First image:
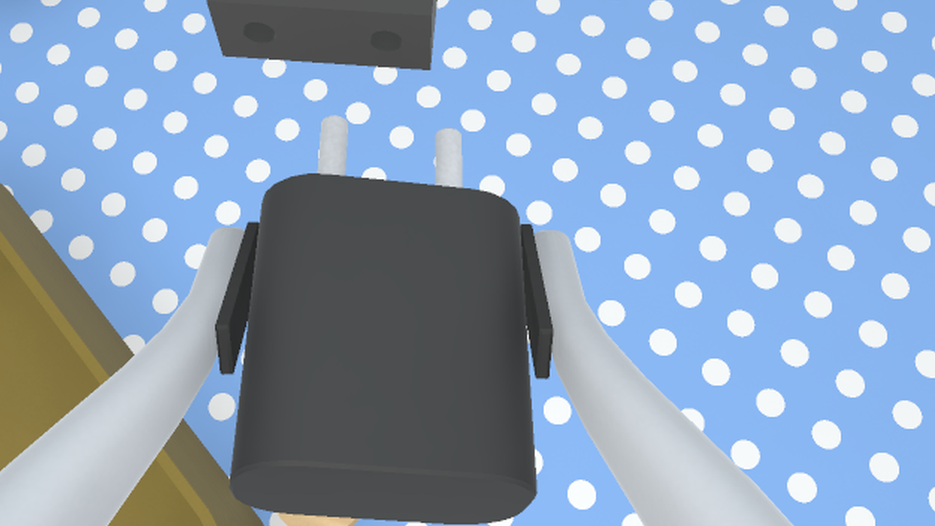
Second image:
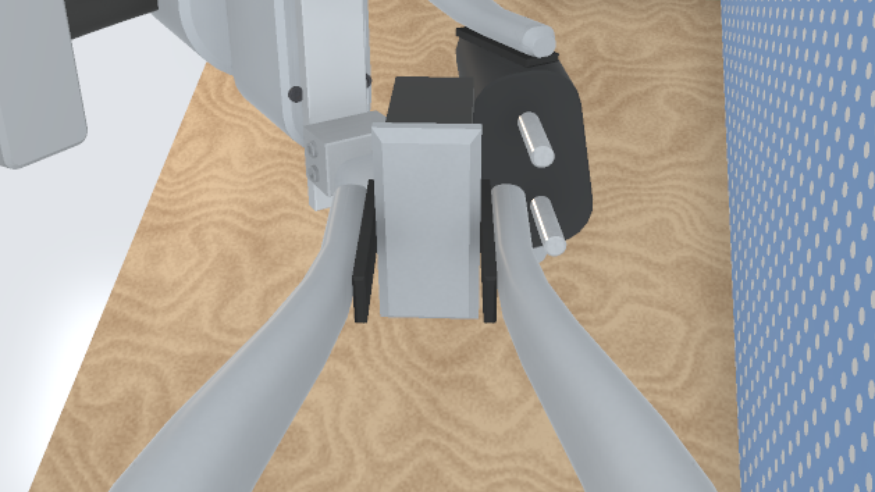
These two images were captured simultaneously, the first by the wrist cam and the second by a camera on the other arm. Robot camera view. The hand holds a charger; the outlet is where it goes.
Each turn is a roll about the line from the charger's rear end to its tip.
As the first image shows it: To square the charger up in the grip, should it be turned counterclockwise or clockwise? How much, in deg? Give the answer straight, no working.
counterclockwise, 9°
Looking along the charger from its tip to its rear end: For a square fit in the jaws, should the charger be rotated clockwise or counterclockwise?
clockwise
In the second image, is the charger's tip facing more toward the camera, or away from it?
toward
